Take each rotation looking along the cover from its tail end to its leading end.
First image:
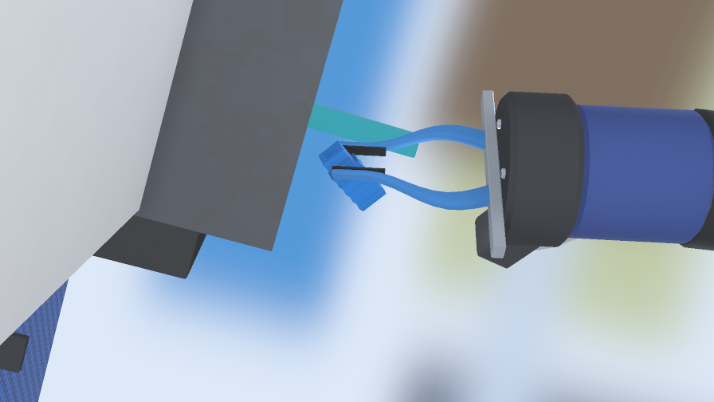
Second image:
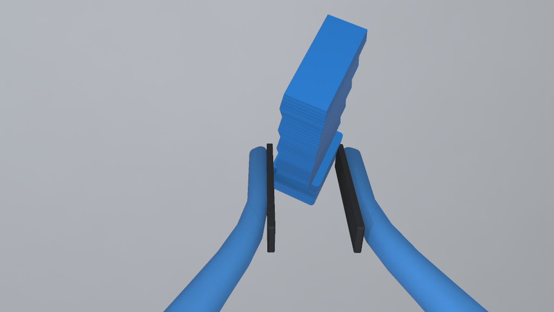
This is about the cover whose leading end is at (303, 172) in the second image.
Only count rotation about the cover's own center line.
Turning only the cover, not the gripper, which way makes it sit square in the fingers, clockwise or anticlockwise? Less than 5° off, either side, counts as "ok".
Anticlockwise

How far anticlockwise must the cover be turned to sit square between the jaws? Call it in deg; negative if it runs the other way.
26
